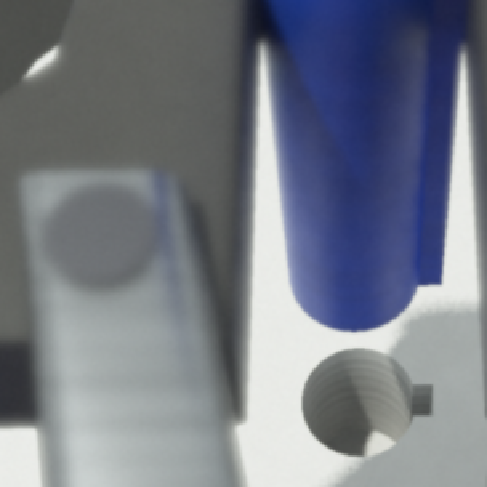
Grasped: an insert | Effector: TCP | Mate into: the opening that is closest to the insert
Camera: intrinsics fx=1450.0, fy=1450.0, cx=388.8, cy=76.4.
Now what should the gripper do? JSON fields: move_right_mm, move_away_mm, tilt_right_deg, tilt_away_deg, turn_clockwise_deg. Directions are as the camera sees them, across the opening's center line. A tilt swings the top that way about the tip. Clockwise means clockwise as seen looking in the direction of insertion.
{"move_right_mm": 0.1, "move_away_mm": 0.0, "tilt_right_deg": 0, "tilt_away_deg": 0, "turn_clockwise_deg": 0}
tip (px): (354, 271)
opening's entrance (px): (358, 401)
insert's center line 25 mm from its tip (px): (349, 72)
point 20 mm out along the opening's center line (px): (355, 298)
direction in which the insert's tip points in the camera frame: [-0.01, 0.56, 0.83]
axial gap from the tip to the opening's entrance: 2.43 cm
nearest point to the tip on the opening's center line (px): (355, 271)
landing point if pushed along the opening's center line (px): (357, 401)
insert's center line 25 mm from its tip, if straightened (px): (349, 72)
